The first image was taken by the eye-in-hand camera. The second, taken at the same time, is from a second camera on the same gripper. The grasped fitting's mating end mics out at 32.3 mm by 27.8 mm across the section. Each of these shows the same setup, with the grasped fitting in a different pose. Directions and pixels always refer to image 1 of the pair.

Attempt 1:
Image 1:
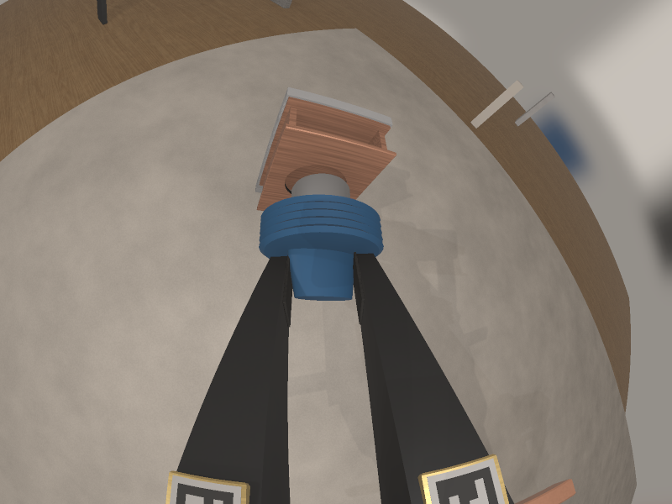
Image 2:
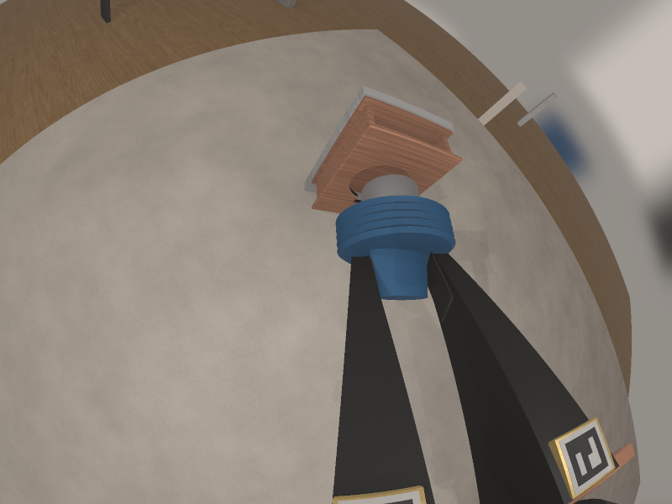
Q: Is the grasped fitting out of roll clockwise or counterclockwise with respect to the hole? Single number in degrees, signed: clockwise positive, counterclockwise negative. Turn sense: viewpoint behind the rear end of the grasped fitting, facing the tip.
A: 0
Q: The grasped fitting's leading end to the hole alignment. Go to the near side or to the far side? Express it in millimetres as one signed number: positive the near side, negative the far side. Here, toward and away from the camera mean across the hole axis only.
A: -5.9
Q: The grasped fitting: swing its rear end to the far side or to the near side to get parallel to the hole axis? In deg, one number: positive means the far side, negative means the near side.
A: 0
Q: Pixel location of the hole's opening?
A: [315, 184]
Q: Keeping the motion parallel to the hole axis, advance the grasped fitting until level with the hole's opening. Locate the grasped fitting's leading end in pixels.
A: [320, 177]

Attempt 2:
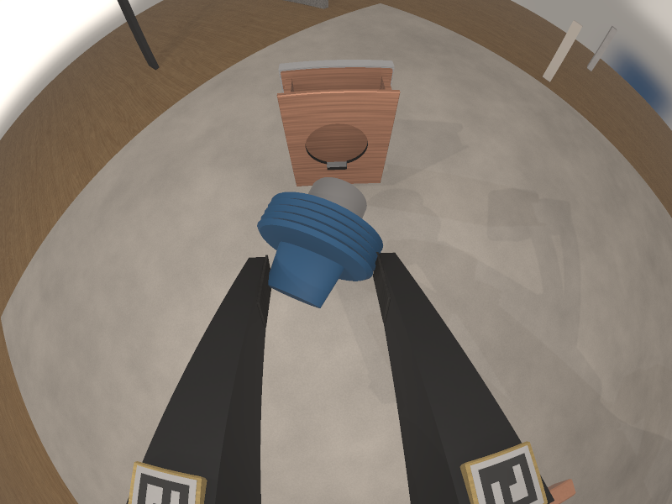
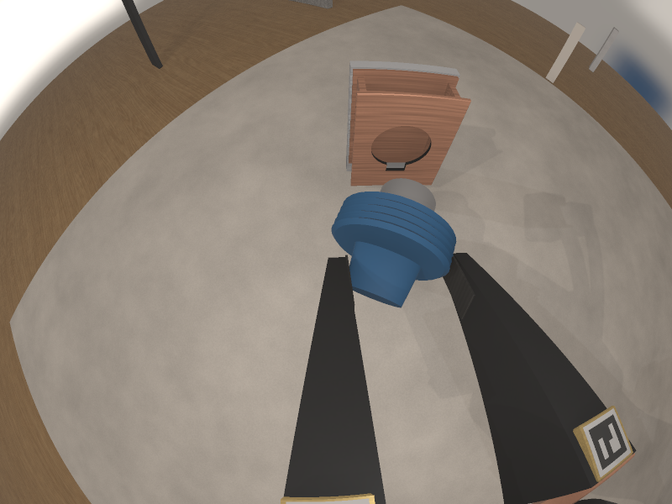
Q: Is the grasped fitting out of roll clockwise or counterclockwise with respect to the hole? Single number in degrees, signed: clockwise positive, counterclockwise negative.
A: 3
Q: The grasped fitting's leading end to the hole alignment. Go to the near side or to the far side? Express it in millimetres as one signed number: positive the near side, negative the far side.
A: 6.2
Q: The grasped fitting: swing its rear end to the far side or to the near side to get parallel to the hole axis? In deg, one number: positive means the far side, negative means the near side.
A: 3
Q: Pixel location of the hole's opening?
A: [336, 145]
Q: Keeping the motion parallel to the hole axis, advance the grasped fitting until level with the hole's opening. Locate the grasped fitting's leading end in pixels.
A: [337, 153]
